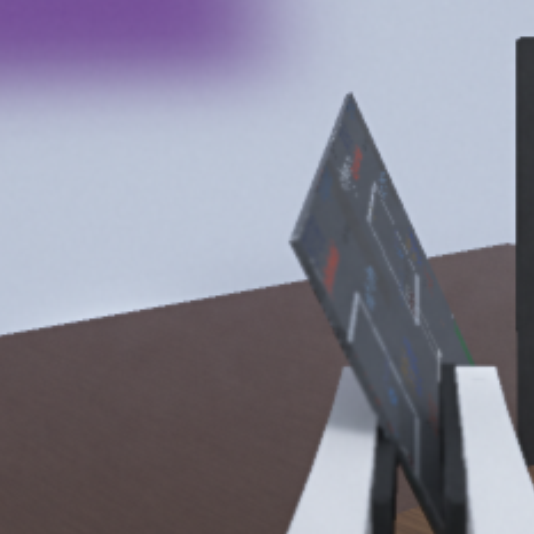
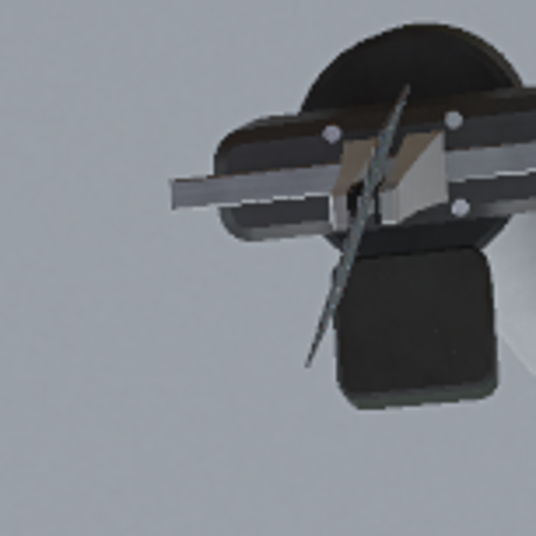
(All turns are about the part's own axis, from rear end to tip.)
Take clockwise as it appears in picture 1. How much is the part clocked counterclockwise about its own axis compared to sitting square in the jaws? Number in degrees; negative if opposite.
24

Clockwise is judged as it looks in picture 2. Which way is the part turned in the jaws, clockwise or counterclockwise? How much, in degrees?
Clockwise, 24°

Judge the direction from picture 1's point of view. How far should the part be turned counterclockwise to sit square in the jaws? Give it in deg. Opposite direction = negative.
-24

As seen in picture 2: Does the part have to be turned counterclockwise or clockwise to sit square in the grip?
Counterclockwise

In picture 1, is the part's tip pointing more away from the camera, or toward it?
Away
